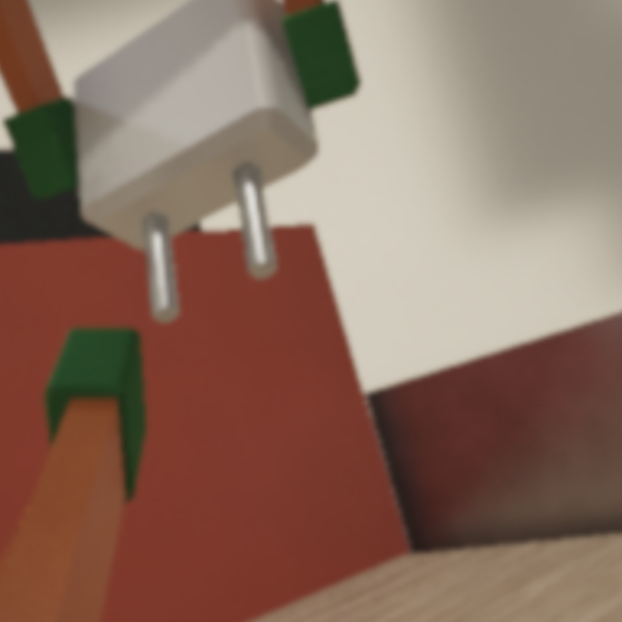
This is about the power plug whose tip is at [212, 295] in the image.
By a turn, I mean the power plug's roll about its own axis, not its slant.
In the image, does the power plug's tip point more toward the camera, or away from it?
toward
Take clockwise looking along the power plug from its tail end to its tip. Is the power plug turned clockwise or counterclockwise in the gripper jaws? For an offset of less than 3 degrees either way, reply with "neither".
clockwise
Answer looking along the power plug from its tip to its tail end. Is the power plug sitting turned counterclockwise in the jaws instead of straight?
yes
